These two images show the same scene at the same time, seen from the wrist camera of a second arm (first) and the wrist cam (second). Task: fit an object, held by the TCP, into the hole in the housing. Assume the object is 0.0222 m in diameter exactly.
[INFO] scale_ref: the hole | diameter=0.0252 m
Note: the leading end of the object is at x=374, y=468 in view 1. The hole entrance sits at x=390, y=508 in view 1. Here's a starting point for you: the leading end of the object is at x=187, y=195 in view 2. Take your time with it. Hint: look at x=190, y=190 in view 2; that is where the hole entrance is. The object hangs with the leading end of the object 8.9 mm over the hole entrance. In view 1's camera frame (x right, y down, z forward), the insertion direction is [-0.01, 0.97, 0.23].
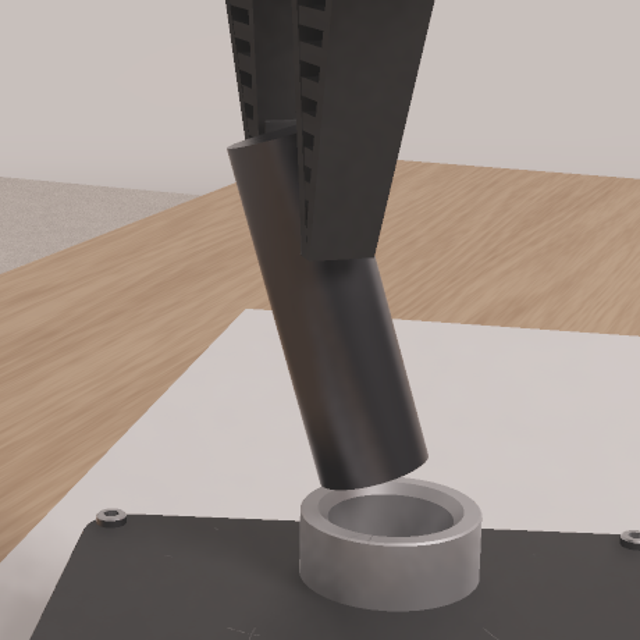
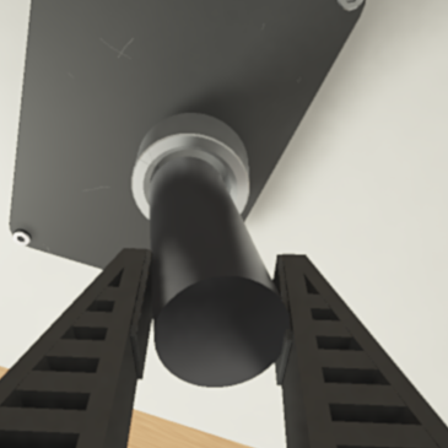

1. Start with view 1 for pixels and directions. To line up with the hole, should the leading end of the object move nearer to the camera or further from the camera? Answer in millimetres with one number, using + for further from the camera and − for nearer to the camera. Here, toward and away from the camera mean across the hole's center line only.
+2

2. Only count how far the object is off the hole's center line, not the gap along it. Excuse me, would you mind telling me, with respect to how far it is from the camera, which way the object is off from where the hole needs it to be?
Too near the camera

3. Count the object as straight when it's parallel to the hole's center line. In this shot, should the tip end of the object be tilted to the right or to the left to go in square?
It should be tilted to the left.

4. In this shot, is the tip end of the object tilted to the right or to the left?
It's tilted to the right.

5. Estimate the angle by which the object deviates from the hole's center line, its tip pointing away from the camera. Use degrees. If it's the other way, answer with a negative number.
-3

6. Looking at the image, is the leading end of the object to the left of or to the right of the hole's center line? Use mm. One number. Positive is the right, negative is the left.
-4
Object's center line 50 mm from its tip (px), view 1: x=307, y=226
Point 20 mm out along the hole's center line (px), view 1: x=393, y=412
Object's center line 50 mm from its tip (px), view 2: x=208, y=279
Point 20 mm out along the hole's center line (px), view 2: x=185, y=230
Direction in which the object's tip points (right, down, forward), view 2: [-0.11, -0.53, 0.84]
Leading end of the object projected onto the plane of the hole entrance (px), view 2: x=189, y=179
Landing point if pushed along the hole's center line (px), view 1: x=372, y=510

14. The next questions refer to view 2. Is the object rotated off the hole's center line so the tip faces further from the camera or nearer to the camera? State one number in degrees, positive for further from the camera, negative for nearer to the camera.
+15
